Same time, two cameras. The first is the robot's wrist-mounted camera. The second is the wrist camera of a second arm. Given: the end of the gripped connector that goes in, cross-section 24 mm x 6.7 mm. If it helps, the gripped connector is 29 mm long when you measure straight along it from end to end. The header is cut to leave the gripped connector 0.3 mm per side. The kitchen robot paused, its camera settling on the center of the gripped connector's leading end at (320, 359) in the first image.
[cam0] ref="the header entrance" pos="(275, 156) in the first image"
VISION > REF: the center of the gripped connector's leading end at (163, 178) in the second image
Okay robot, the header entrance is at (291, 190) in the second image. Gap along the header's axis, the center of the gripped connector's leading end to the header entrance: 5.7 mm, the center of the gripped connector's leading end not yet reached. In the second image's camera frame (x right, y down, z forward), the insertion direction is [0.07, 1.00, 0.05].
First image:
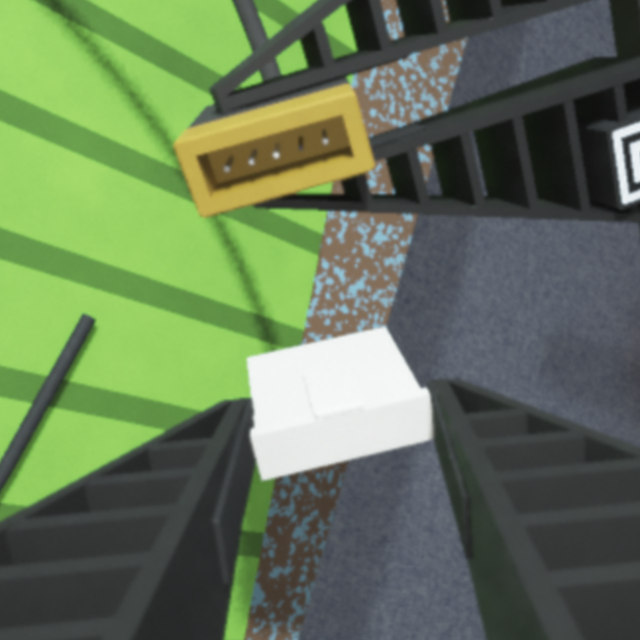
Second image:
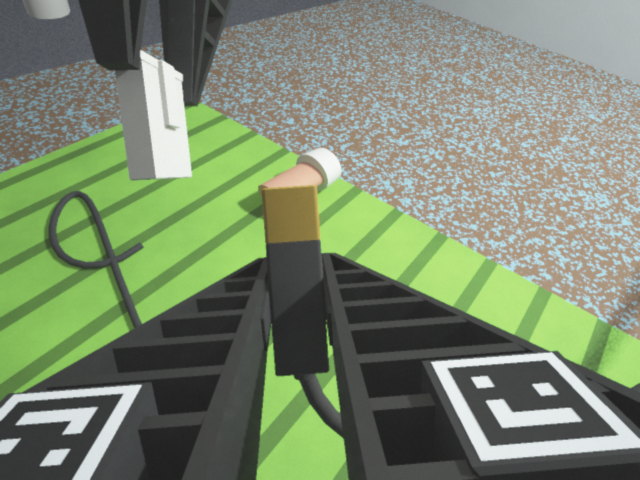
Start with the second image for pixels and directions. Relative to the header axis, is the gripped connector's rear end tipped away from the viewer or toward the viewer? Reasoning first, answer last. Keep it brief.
Leading end at (163, 178)
20 mm back along its center line: (154, 102)
If it were straight, that would be at (157, 104)
The difference has a component of 2.6 px toward the viewer
At about 1.24 px/mm, that's 2.6 / 1.24 = 2.1 mm
Its rear end leans asin(2.1 / 20) = 6° that way, so its leading end points away from the viewer
Answer: Toward
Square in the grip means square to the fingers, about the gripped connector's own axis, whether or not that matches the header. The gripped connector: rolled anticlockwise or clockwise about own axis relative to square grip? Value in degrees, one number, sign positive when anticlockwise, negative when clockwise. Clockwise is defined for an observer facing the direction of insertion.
5
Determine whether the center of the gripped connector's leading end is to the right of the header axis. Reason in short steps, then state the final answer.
Leading end at (163, 178), header at (291, 190)
Gap along the axis ≈ 5.7 mm
Pushed straight in, it lands at (165, 200)
Its miss has a component of 125.9 px to the left
Scale that way ≈ 3.8 px/mm
Offset = 125.9 / 3.8 = 33.1 mm
Answer: No
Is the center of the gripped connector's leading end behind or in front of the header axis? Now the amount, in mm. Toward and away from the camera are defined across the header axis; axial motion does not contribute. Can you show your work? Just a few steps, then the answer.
Leading end at (163, 178), header at (291, 190)
Gap along the axis ≈ 5.7 mm
Pushed straight in, it lands at (165, 200)
Its miss has a component of 2.3 px away from the viewer
Scale that way ≈ 0.26 px/mm
Offset = 2.3 / 0.26 = 8.8 mm
Answer: Behind, 8.8 mm
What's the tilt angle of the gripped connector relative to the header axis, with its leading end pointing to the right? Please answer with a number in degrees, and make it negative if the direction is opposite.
1
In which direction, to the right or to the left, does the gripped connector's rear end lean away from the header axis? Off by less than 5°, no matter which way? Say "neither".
neither
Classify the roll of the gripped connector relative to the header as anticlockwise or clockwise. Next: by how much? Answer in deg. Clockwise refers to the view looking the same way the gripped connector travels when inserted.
Clockwise, 6°
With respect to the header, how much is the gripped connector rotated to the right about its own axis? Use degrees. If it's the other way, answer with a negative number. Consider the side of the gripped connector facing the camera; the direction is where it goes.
-6
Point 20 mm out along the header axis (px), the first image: (271, 183)
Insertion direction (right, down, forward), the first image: [-0.11, -0.41, 0.91]
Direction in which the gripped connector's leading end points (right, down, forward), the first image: [-0.21, -0.38, 0.90]
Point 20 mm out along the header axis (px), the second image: (285, 115)
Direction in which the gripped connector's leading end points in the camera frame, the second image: [0.07, 0.99, 0.16]
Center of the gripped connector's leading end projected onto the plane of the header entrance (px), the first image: (320, 346)
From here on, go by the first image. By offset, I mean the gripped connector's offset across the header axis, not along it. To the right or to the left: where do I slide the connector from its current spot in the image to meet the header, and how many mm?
To the left, 8.1 mm
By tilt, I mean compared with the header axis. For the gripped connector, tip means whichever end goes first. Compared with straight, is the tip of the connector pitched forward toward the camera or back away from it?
The tip is pitched back away from the camera.
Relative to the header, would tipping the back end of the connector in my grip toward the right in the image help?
No
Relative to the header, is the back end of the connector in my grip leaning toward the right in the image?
Yes
